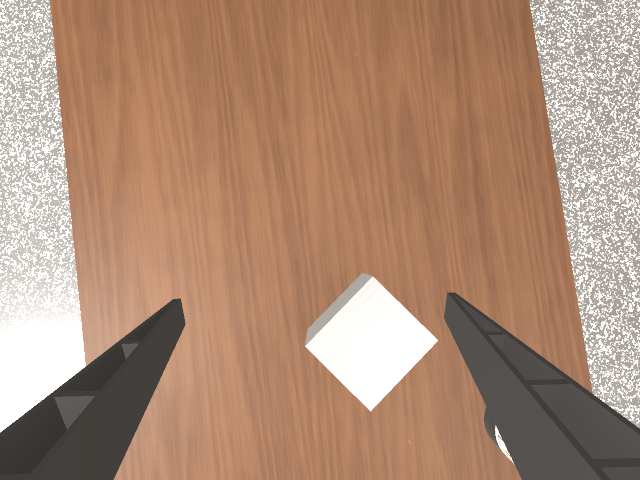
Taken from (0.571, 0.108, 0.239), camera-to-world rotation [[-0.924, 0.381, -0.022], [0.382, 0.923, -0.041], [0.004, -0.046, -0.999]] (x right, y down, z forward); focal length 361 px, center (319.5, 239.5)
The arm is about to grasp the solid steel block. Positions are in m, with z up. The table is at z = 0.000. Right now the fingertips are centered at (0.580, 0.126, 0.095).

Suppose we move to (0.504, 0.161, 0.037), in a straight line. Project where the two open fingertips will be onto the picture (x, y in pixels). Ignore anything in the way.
(371, 301) and (558, 296)

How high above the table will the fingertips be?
0.037 m

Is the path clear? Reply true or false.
false

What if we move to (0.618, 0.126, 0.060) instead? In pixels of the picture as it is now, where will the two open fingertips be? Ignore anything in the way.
(137, 330) and (349, 325)

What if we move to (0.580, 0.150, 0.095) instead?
(205, 367) and (469, 360)

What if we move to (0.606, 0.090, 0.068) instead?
(124, 252) and (344, 247)
